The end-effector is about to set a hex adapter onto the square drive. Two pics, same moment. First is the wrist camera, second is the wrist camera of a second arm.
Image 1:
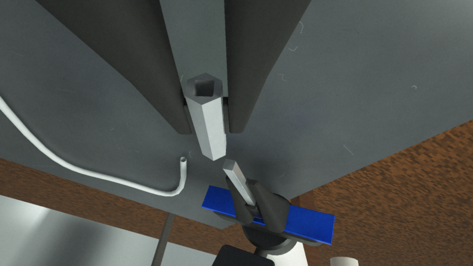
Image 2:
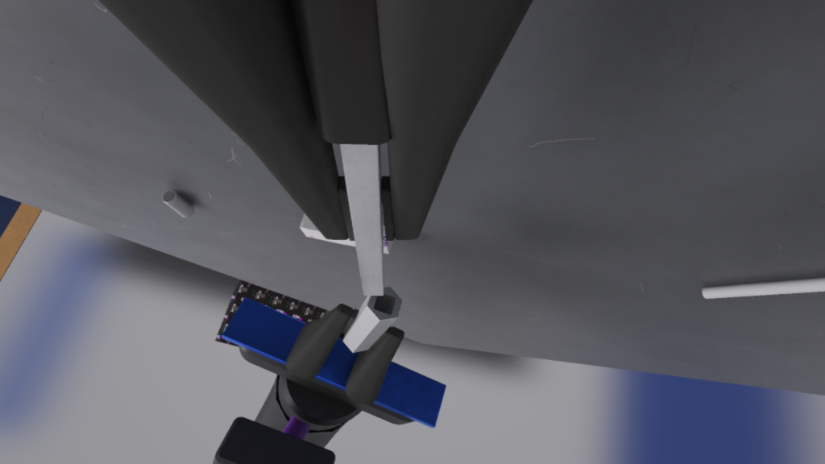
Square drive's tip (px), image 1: (228, 164)
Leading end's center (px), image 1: (214, 148)
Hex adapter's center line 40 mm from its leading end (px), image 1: (206, 104)
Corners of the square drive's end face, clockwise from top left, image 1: (225, 158), (235, 160), (232, 170), (222, 168)
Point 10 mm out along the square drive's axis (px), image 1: (224, 156)
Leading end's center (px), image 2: (385, 303)
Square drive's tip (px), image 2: (373, 286)
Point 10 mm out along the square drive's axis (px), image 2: (374, 297)
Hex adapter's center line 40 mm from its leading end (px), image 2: (361, 333)
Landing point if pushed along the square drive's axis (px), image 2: (384, 285)
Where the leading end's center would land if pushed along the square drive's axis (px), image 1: (223, 162)
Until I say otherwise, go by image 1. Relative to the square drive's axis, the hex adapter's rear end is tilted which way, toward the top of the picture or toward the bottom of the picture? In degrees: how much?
Down, 5°
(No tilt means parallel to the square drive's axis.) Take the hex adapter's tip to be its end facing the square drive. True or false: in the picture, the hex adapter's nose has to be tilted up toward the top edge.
False
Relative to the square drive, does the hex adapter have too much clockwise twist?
No.
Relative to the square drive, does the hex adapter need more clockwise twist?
Yes.
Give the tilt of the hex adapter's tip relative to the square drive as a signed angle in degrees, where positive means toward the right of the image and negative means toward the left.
-14°
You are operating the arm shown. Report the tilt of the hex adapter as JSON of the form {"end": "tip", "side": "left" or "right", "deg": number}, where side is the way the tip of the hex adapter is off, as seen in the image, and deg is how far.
{"end": "tip", "side": "left", "deg": 14}
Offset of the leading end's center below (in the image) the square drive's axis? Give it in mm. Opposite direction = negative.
-1
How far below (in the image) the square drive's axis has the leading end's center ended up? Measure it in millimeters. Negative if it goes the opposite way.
-1
